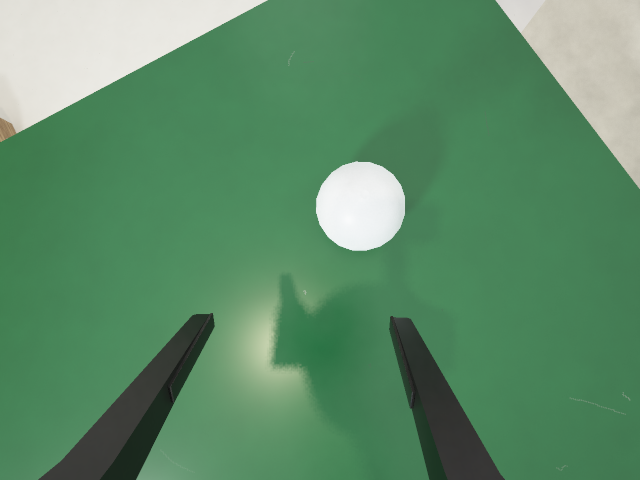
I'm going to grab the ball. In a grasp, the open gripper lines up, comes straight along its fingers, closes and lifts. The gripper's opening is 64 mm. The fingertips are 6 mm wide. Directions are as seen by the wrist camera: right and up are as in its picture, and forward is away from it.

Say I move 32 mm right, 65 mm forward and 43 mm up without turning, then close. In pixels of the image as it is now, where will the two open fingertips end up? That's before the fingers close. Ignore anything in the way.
(308, 216) and (422, 217)

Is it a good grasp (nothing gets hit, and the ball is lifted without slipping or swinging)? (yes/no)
no
